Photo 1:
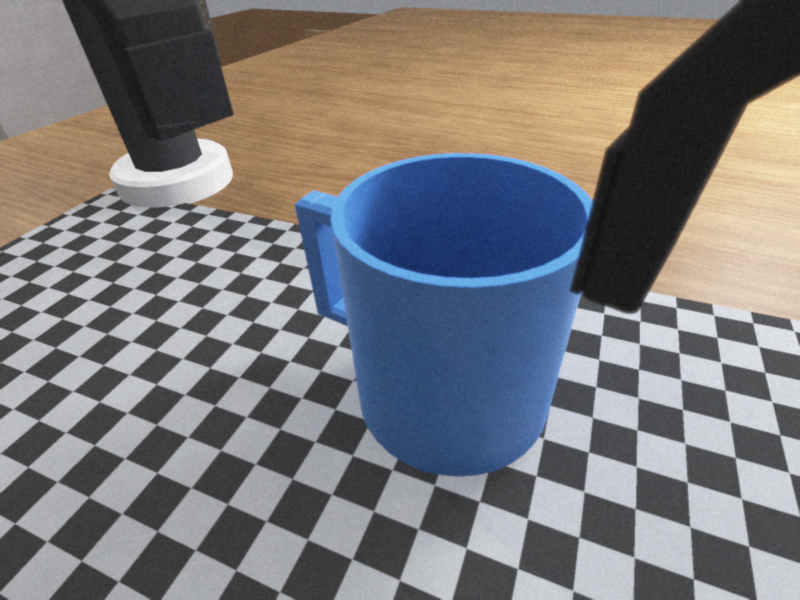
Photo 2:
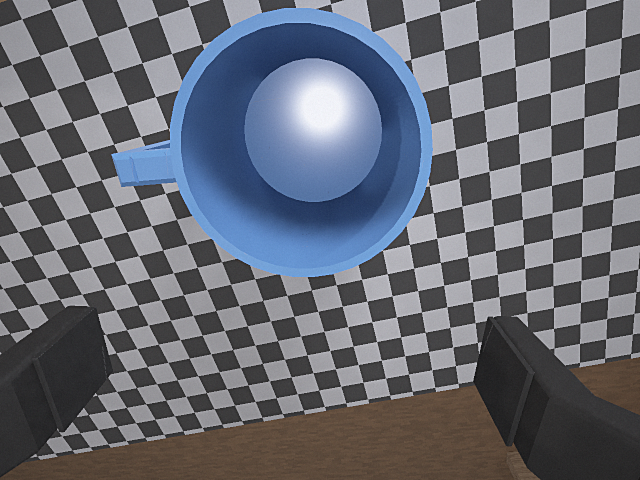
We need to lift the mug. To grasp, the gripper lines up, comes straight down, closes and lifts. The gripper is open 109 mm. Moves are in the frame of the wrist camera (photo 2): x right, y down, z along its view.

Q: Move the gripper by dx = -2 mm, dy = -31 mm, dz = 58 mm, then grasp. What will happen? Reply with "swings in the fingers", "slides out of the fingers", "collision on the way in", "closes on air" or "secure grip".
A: slides out of the fingers

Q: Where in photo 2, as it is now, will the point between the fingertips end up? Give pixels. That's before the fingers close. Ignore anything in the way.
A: [297, 237]

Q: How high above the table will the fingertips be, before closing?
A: 56 mm

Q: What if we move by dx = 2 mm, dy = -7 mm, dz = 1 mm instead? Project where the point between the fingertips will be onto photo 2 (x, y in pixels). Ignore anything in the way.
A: [298, 318]

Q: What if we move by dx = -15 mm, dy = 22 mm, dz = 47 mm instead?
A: [263, 363]
